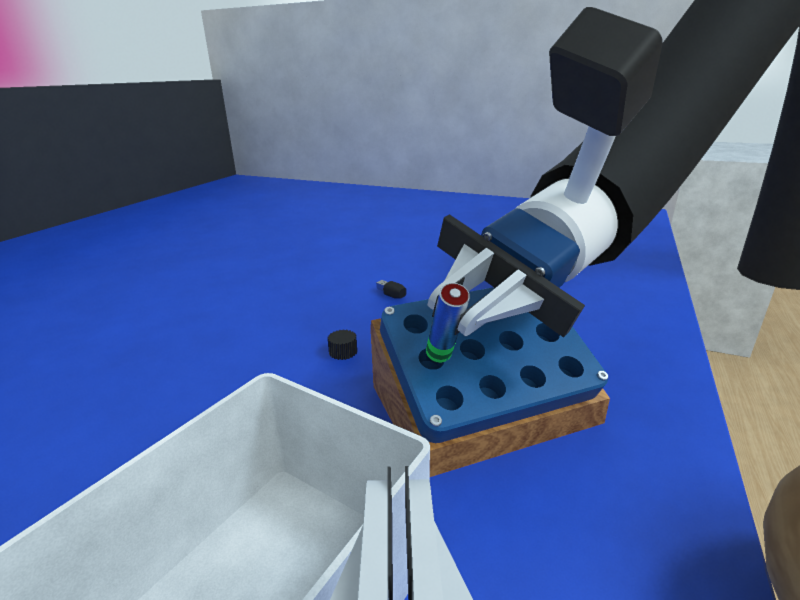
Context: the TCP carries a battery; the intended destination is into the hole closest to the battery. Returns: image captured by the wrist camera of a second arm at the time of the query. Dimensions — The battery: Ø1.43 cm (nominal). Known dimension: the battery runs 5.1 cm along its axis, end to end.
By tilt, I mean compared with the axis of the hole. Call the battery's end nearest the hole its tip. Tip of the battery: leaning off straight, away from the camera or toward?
Away
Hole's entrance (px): (431, 358)
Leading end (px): (438, 351)
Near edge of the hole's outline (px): (428, 368)
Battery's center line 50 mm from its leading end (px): (454, 294)
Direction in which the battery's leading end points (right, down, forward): [-0.08, 0.63, 0.78]
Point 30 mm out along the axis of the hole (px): (441, 324)
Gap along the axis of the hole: 9.6 mm
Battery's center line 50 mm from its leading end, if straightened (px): (457, 288)
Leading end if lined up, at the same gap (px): (434, 348)
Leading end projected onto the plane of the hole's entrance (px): (435, 361)
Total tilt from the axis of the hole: 4.7°
